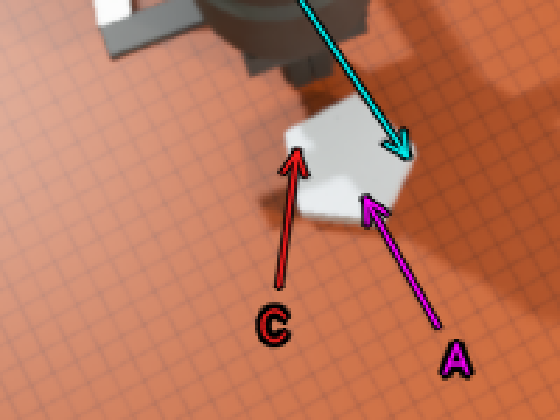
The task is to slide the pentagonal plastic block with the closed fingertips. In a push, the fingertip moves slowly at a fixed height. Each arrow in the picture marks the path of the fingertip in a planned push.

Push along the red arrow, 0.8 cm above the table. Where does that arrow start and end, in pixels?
From [279, 286] to [297, 151]

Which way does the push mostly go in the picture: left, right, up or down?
up

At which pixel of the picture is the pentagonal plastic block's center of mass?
[348, 164]

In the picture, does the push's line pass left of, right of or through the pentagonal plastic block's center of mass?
Left of it

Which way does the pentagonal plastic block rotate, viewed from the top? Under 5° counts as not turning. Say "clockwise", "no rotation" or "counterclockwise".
clockwise
